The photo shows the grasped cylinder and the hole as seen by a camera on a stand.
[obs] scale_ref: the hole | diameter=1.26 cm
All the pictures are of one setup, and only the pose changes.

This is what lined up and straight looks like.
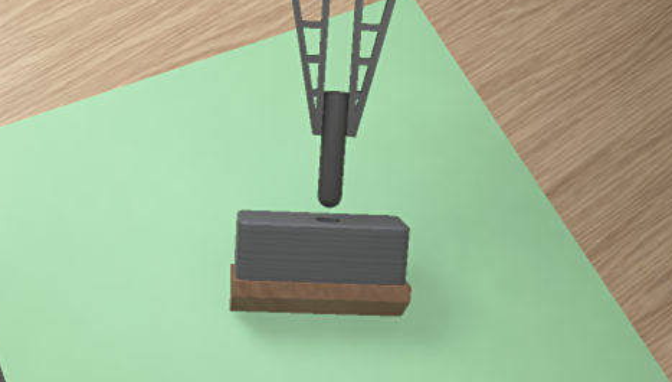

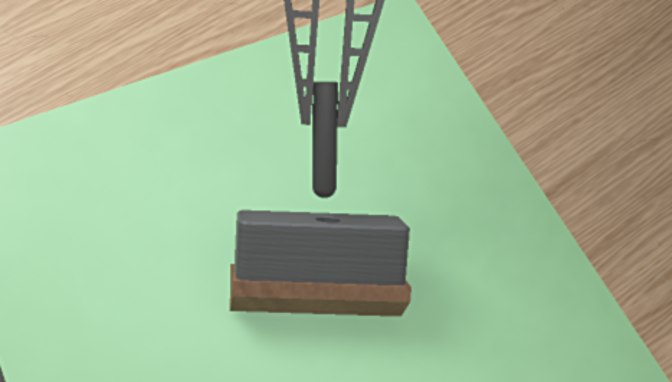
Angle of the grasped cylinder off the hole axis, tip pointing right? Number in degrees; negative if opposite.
3
